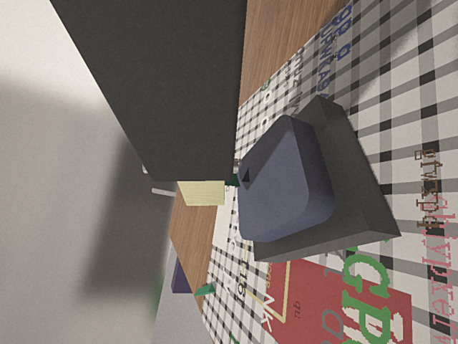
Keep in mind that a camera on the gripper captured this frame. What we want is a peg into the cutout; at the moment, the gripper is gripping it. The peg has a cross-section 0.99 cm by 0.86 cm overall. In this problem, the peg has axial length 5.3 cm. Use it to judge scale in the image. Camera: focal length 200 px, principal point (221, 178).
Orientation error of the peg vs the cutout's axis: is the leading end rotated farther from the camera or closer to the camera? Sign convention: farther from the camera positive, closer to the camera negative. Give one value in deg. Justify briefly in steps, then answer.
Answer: If it were straight, the peg would be seen about 65° from end-on
It's seen about 50° from end-on
Its rear end leans 65 - 50 = 15° closer to the camera, so its leading end points farther from the camera
Final answer: +15

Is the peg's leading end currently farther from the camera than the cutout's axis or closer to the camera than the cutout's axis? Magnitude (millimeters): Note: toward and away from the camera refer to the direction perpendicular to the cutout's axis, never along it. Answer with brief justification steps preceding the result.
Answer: Leading end at (236, 182), cutout at (246, 176)
Gap along the axis ≈ 7.7 mm
Pushed straight in, it lands at (245, 184)
Its miss has a component of 1.1 px closer to the camera
Scale that way ≈ 0.67 px/mm
Offset = 1.1 / 0.67 = 1.6 mm
Final answer: closer, 1.6 mm

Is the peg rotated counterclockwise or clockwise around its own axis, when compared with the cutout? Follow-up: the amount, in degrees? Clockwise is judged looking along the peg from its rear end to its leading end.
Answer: Can't tell exactly from this view: somewhere between 21° clockwise and 11° counterclockwise. A closer look or another angle would help.

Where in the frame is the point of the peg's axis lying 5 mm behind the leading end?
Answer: (230, 181)

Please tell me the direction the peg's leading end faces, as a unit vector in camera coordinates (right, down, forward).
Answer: [0.81, 0.08, 0.59]

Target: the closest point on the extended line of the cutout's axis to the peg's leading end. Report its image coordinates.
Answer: (236, 174)
